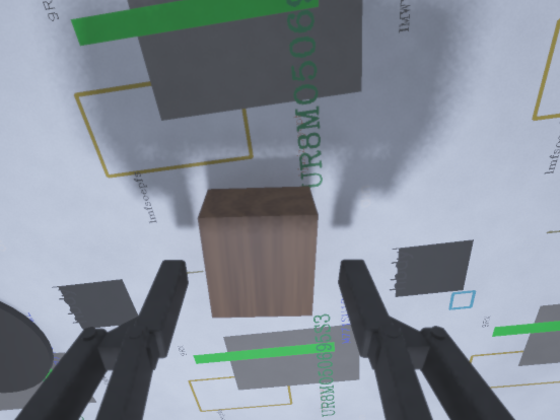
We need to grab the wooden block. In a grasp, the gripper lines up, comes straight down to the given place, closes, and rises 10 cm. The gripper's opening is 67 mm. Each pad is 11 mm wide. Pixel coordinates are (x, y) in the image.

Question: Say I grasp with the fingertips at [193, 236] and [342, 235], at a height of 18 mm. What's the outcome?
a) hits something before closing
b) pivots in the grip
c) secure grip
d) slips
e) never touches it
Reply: c
